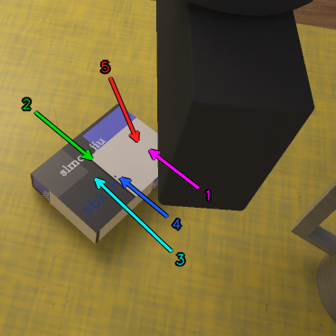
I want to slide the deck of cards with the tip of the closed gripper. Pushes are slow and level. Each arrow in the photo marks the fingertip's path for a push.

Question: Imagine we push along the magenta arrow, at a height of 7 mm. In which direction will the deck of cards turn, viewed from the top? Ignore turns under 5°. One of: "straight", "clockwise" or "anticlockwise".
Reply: anticlockwise
